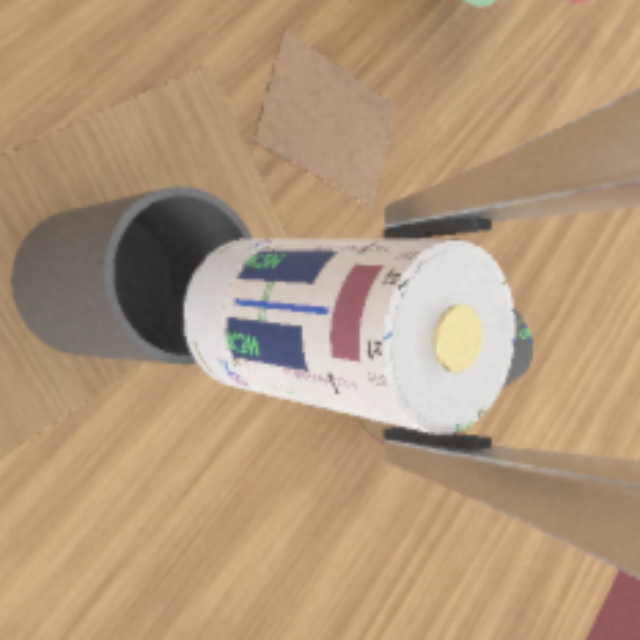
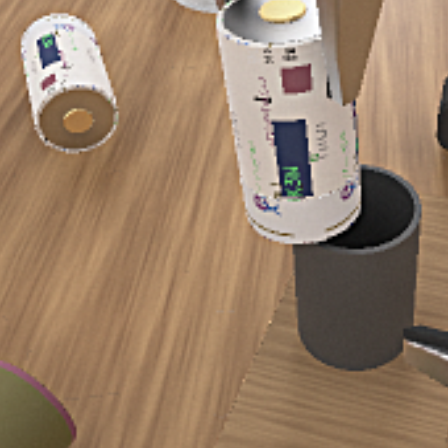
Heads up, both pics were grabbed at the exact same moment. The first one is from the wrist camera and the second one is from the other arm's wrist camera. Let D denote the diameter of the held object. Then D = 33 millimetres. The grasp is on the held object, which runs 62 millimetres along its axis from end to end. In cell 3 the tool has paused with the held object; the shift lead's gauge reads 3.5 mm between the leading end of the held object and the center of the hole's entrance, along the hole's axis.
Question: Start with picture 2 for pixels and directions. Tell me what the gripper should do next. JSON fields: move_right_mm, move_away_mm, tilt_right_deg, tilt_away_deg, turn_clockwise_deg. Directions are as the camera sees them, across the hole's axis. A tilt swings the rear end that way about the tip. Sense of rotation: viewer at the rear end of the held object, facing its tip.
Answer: {"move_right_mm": 15.1, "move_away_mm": 2.9, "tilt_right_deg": 3, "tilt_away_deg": -3, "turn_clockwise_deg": 0}
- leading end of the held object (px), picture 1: (247, 313)
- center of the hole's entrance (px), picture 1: (188, 275)
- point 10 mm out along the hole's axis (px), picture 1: (213, 274)
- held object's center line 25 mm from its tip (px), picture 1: (319, 322)
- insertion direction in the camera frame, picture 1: [-0.65, -0.02, 0.76]
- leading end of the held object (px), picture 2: (303, 205)
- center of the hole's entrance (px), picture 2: (356, 206)
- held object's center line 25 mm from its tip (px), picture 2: (296, 134)
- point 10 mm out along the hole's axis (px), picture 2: (356, 180)
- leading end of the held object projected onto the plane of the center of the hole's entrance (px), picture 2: (304, 214)
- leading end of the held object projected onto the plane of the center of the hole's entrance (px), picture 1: (238, 313)
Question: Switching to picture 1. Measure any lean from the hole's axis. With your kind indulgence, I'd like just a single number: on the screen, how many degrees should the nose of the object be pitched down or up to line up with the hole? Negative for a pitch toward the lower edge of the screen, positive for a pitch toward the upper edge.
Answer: -4.0°
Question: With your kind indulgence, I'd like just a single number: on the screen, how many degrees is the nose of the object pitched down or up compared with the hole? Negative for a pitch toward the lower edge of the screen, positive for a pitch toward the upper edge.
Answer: +4.0°
